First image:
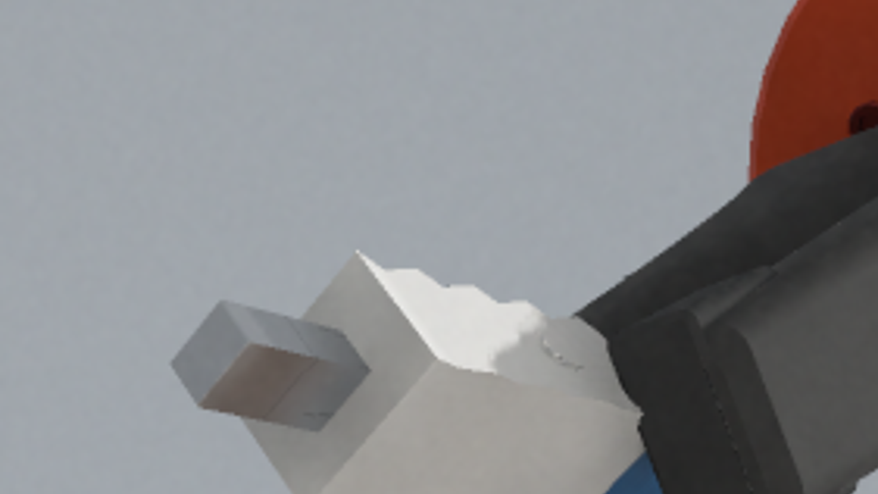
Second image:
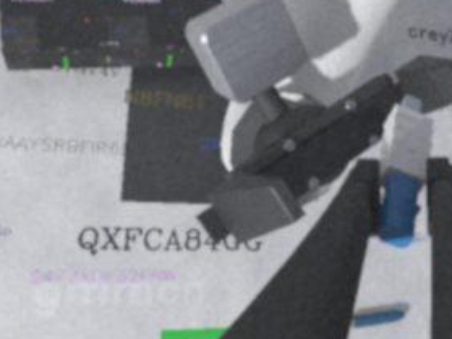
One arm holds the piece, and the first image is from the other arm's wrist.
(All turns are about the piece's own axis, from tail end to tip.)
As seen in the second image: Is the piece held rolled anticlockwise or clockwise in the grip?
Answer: Clockwise
